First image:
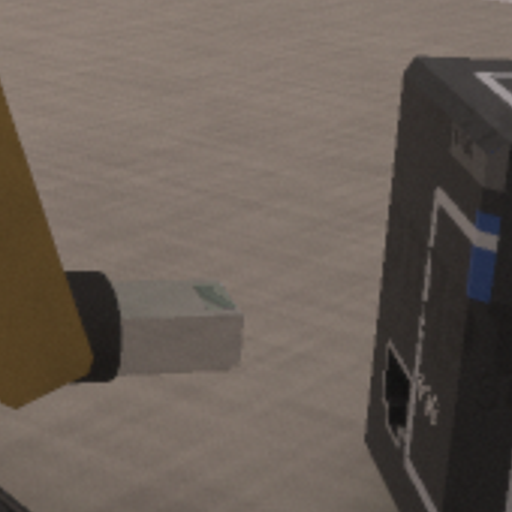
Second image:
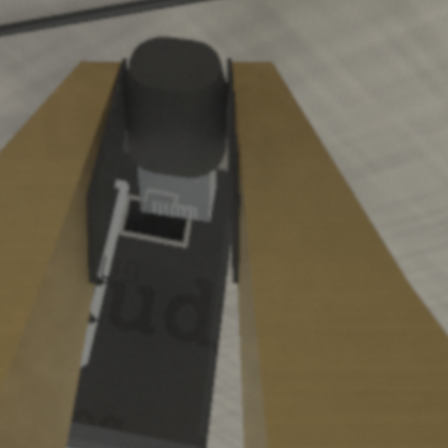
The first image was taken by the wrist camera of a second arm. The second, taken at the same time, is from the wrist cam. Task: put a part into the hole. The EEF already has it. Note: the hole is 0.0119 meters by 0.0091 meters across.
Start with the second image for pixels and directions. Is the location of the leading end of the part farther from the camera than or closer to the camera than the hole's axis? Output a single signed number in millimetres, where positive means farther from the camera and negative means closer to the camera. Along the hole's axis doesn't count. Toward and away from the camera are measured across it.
-7

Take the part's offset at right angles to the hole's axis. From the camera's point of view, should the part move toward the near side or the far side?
Toward the far side.

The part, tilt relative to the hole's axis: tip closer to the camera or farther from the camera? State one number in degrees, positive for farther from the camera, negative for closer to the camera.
0

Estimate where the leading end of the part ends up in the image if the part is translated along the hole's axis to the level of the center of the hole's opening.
(166, 260)

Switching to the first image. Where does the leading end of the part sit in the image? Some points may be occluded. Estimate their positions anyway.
(230, 321)

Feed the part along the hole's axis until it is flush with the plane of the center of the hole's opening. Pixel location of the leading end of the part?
(397, 323)

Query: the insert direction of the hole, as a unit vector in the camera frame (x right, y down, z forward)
[0.99, 0.01, 0.15]

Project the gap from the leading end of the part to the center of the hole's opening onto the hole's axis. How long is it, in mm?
21 mm

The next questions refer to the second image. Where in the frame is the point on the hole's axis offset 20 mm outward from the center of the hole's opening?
(167, 161)

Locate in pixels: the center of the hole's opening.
(156, 220)

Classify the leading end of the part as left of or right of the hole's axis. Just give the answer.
right

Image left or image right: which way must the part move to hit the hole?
Image left

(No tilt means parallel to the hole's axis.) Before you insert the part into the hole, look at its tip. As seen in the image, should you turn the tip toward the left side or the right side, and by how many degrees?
The left side, 8 degrees

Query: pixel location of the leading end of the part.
(179, 199)

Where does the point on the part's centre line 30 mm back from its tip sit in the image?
(175, 85)

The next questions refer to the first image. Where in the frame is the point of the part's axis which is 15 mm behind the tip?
(108, 325)

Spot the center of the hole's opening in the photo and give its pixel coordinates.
(397, 389)

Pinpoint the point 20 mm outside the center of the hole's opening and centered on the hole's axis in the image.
(236, 388)

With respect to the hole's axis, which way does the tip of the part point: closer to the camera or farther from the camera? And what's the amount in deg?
farther, 7 deg

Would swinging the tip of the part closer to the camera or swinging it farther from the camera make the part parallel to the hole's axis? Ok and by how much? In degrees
closer, 7 deg
